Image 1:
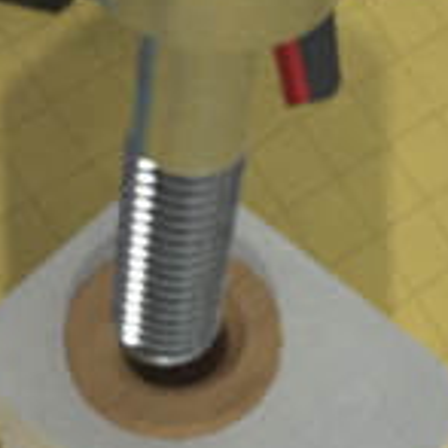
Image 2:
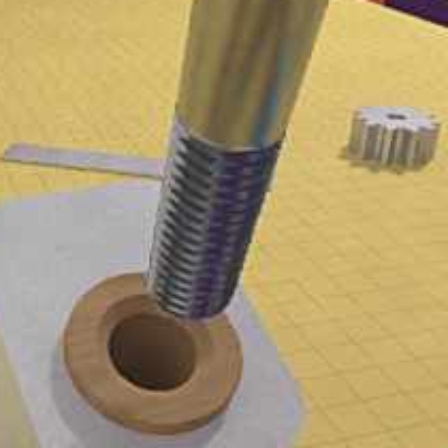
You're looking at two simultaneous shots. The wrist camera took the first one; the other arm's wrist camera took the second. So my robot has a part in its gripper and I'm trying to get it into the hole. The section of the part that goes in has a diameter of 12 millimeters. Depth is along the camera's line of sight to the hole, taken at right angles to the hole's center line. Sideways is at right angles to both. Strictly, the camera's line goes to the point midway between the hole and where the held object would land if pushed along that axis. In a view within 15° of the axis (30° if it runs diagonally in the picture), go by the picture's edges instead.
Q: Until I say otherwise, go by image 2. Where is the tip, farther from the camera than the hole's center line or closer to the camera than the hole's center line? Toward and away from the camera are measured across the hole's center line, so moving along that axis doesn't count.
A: Farther
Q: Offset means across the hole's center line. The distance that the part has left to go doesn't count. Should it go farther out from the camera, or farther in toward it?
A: Farther in toward the camera, 4.0 mm.
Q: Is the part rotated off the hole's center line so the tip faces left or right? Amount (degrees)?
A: Right, 6.0°
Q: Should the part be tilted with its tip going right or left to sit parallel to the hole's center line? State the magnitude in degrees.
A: Left, 6.0°
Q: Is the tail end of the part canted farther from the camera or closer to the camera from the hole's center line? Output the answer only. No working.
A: Closer
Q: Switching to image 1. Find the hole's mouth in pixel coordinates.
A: (173, 331)
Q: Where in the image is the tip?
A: (163, 321)
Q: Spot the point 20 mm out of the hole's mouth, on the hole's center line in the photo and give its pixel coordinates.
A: (168, 238)
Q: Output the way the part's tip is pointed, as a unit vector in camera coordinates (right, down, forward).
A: [-0.10, 0.49, 0.86]
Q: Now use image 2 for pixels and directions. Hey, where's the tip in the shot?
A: (189, 287)
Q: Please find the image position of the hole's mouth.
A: (156, 343)
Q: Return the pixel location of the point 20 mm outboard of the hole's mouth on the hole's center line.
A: (194, 255)
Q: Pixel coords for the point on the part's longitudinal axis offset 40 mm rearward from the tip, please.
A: (248, 45)
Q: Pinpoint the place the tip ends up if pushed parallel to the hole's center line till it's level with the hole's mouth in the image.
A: (172, 325)
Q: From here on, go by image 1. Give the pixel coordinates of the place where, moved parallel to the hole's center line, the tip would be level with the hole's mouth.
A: (166, 362)
